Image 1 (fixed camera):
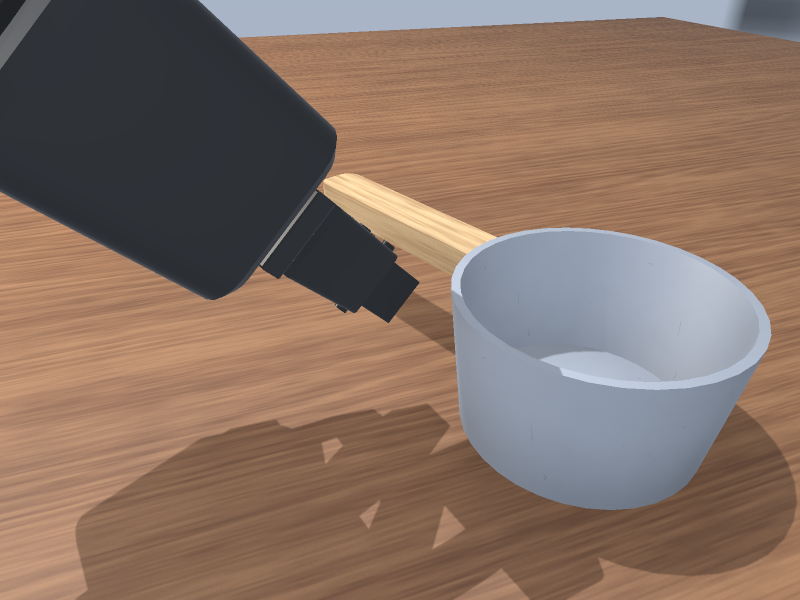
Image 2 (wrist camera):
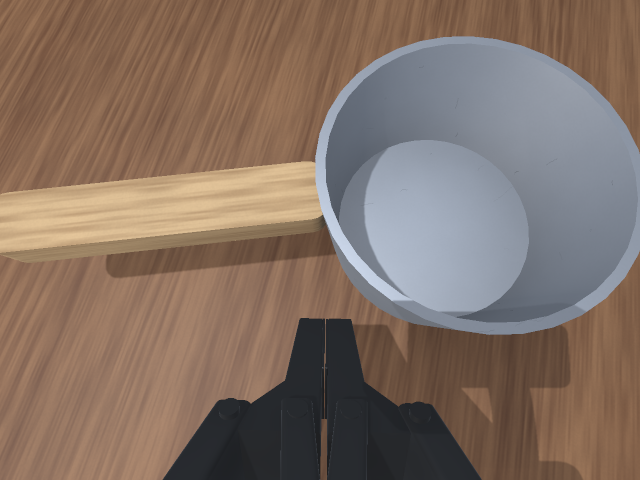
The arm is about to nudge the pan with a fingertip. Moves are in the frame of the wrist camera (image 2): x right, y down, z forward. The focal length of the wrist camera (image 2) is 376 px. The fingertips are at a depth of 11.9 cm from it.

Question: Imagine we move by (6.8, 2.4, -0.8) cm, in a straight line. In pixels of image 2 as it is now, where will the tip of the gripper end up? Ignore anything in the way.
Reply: (557, 433)

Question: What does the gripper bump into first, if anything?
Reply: Nothing

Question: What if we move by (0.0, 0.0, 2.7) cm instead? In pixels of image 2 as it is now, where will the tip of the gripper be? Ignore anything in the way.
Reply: (324, 324)

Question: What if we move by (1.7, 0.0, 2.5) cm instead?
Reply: (368, 325)

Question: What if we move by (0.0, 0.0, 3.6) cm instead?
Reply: (323, 319)
